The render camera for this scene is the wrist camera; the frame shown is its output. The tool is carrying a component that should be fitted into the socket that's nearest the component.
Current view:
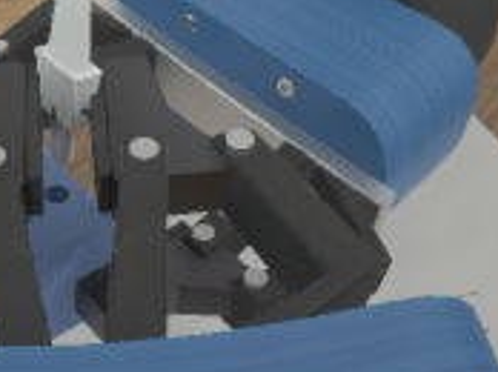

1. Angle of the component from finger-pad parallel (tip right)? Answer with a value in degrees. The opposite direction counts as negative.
-6

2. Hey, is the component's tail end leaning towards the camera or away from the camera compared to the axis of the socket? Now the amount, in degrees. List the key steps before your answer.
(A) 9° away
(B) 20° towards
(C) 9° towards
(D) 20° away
Tip at (60, 157)
30 mm back along its center line: (71, 18)
If it were straight, that would be at (52, 34)
The difference has a component of 17.6 px away from the camera
At about 3.58 px/mm, that's 17.6 / 3.58 = 4.9 mm
Its tail end leans asin(4.9 / 30) = 9° that way, so its tip points towards the camera
Answer: A

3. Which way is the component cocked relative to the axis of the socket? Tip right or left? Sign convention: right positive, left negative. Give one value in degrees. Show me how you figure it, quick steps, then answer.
Tip at (60, 157)
30 mm back along its center line: (71, 18)
If it were straight, that would be at (52, 34)
The difference has a component of 20.7 px right
At about 6.0 px/mm, that's 20.7 / 6.0 = 3.4 mm
Its tail end leans asin(3.4 / 30) = 7° that way, so its tip points left
Answer: -7

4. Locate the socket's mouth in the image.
(56, 194)

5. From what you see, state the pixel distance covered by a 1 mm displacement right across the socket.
5.1

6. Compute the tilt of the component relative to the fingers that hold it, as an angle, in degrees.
100°

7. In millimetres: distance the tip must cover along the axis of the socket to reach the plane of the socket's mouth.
10.5 mm

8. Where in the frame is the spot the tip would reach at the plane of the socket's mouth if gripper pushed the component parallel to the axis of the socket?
(62, 192)

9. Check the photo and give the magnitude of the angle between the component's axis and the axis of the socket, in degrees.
12°
